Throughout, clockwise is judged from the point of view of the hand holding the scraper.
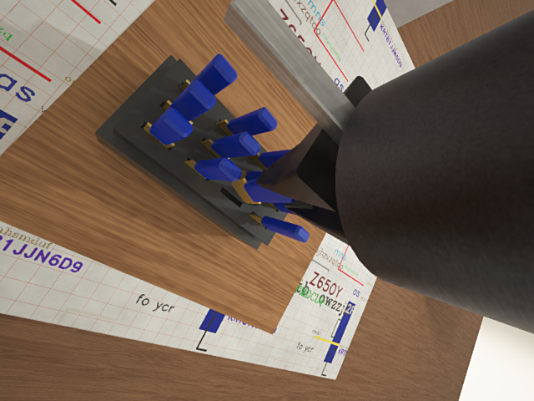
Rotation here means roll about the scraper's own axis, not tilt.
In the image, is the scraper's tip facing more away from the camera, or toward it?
away
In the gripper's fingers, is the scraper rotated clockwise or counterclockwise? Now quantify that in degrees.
clockwise, 17°
